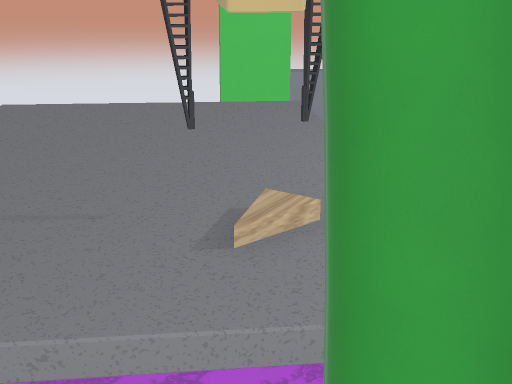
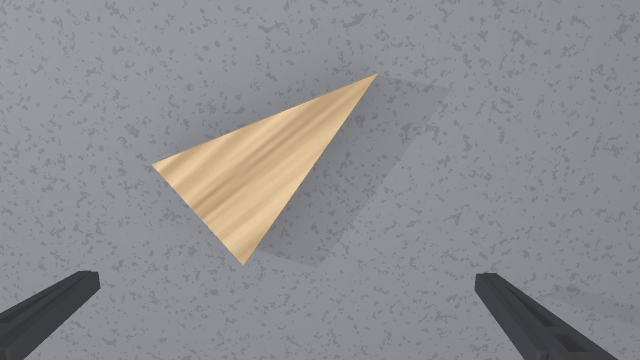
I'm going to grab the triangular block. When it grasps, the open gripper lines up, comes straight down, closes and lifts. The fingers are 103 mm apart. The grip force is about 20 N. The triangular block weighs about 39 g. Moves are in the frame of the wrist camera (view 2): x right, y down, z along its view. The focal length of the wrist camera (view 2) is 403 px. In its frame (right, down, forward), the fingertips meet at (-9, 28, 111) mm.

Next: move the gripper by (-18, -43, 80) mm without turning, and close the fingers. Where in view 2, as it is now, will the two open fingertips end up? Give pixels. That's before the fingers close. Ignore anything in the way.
(153, 147) and (370, 148)

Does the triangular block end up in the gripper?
Yes

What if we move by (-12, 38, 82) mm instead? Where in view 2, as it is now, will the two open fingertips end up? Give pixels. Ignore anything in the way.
(168, 316) and (383, 317)

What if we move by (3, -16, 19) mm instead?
(141, 214) and (462, 215)

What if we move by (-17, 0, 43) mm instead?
(117, 251) and (386, 252)

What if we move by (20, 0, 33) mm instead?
(206, 256) and (494, 258)
